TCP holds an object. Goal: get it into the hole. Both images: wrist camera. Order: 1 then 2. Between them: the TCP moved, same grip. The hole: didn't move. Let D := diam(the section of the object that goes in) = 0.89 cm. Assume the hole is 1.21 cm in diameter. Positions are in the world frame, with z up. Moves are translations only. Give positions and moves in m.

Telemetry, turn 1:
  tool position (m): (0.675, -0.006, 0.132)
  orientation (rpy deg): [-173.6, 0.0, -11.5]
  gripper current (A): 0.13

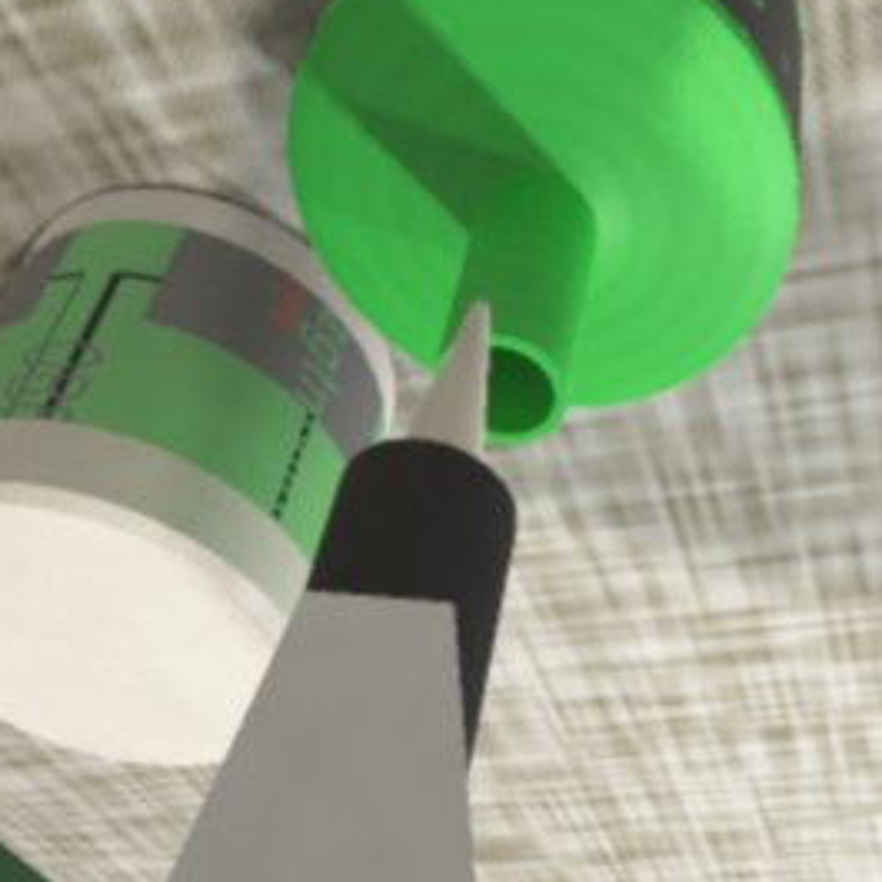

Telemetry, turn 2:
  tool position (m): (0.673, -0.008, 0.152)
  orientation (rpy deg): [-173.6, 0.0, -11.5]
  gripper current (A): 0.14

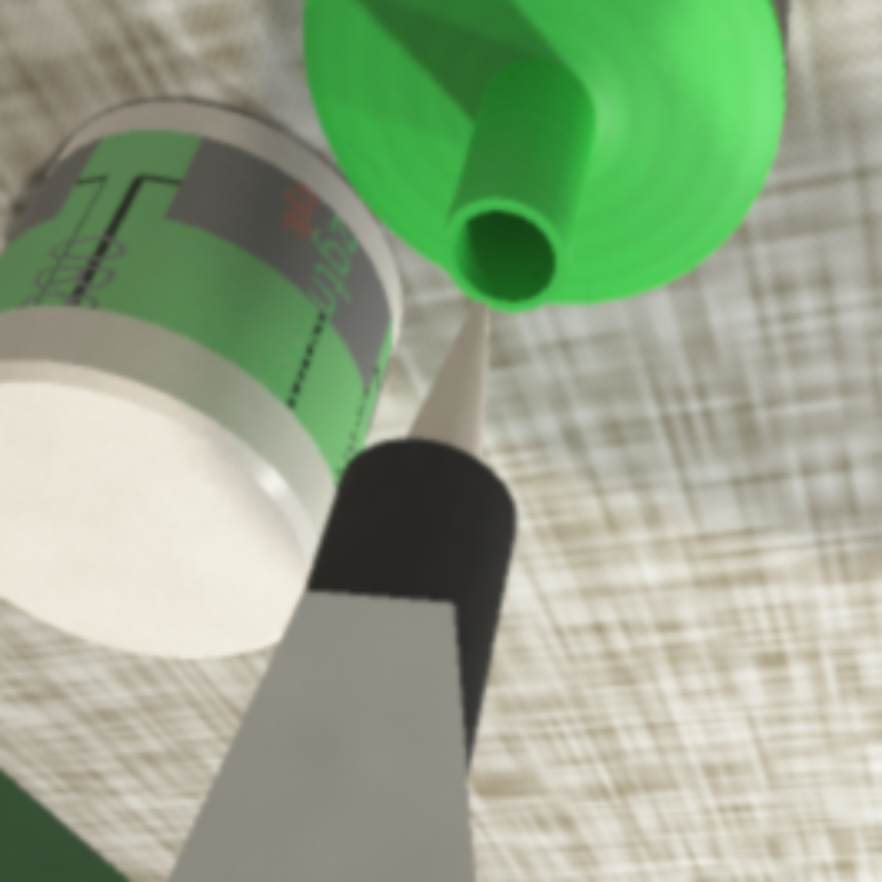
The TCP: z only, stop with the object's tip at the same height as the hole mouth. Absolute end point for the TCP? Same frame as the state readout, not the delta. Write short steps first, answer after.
Now at (0.673, -0.008, 0.152)
Move by (0.000, 0.000, -0.021)
x: 0.673 + 0.000 = 0.673
y: -0.008 + 0.000 = -0.008
z: 0.152 - 0.021 = 0.131
=> (0.673, -0.008, 0.131)
